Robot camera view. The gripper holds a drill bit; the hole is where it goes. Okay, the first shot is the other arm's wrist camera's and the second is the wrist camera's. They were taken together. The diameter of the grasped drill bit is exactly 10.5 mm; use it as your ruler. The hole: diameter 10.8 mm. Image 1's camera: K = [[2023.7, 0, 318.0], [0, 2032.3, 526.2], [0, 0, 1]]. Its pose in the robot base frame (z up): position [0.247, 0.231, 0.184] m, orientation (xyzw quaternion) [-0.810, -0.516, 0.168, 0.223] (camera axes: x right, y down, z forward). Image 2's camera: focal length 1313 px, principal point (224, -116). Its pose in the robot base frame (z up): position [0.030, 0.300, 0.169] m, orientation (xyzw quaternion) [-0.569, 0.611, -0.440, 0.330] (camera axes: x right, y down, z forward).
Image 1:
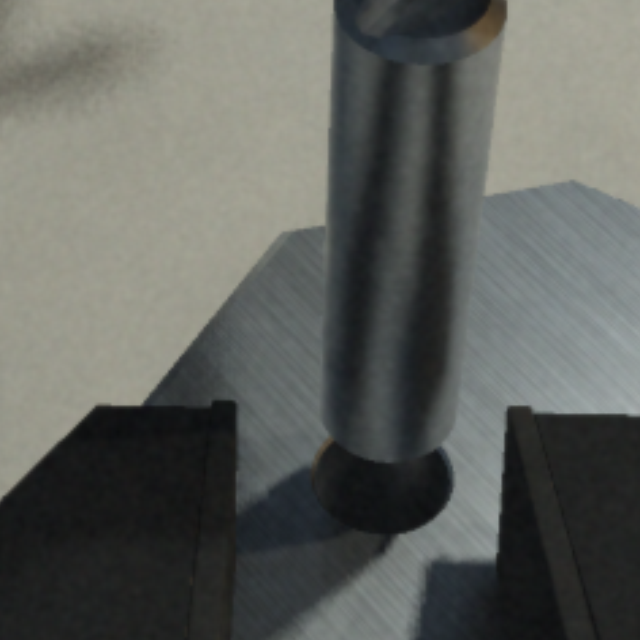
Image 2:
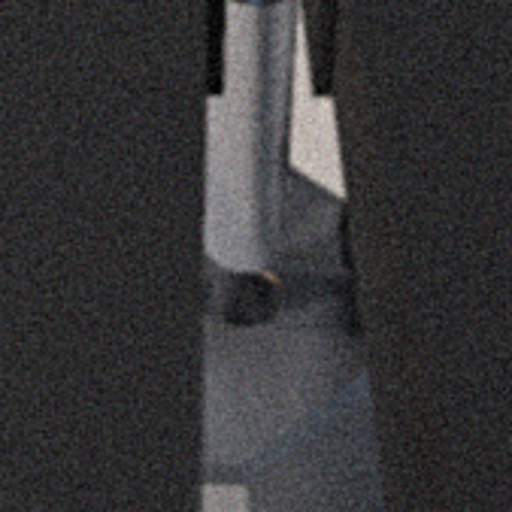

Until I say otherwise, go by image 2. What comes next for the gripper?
It's lined up and straight, so push it straight in.

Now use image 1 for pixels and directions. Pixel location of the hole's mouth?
(382, 476)

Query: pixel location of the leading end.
(387, 415)

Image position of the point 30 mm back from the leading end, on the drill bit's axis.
(410, 125)

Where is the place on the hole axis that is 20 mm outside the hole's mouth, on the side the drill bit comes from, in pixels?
(395, 309)

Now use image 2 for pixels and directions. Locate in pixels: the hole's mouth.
(243, 296)

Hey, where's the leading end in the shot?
(244, 250)

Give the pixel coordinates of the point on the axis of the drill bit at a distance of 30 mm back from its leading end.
(252, 54)

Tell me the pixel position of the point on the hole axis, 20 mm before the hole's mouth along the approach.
(247, 174)

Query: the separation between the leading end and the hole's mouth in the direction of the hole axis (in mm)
7.8 mm

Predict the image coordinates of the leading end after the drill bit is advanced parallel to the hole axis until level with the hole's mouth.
(243, 296)

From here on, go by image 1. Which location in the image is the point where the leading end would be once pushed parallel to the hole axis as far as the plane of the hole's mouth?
(382, 476)
